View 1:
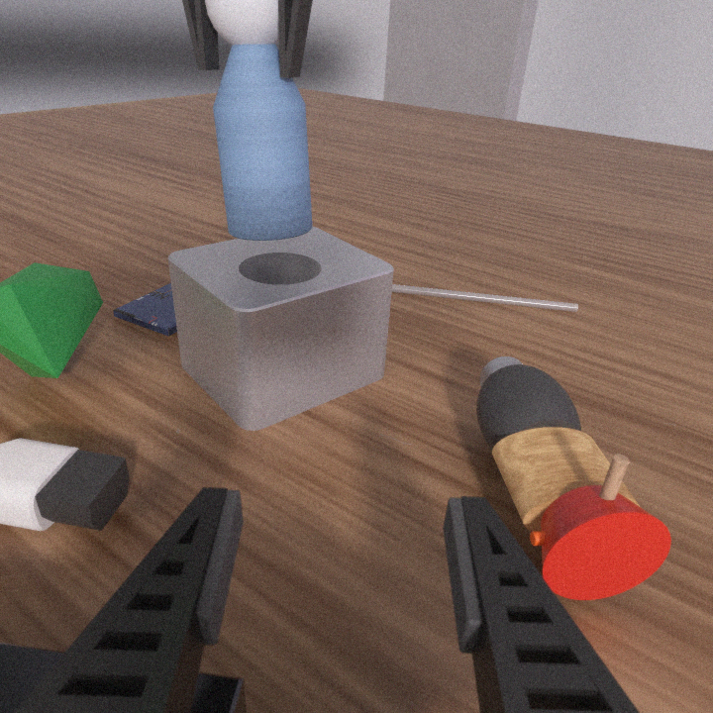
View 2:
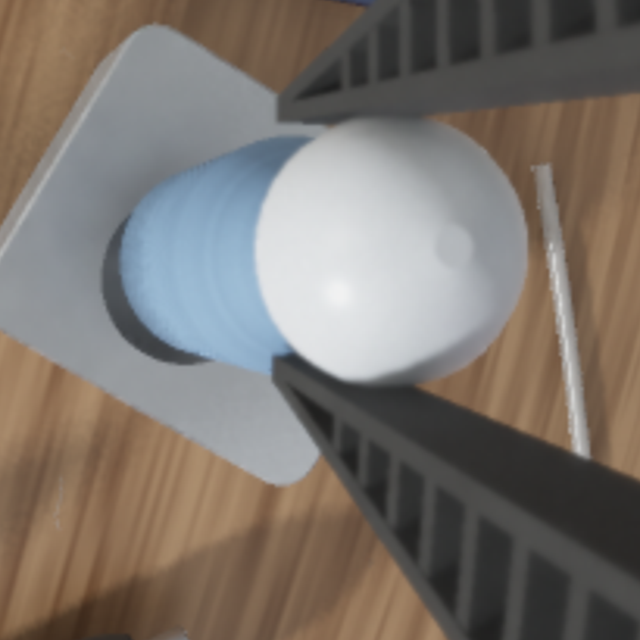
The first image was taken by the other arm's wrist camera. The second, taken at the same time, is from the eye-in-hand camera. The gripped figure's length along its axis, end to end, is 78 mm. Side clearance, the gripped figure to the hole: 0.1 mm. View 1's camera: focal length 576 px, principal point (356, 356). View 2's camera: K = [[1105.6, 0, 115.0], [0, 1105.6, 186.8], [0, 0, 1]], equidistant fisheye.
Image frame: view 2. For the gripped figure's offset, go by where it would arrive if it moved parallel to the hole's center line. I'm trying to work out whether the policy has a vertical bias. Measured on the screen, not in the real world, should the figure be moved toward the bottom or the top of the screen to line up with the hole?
Bottom
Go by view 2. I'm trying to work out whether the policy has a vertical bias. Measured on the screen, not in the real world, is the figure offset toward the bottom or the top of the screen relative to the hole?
Top
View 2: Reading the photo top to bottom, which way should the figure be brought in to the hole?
Toward the bottom
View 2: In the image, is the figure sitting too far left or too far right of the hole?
Right
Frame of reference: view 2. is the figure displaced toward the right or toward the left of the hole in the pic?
toward the right
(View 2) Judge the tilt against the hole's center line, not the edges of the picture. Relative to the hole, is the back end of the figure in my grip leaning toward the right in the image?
Yes
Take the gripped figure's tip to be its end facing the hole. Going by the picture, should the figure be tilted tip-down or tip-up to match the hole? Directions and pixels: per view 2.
tip-up
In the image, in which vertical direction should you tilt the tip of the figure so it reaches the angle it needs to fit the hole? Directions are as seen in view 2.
Up
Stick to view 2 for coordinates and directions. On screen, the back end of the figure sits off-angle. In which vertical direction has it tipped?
Up
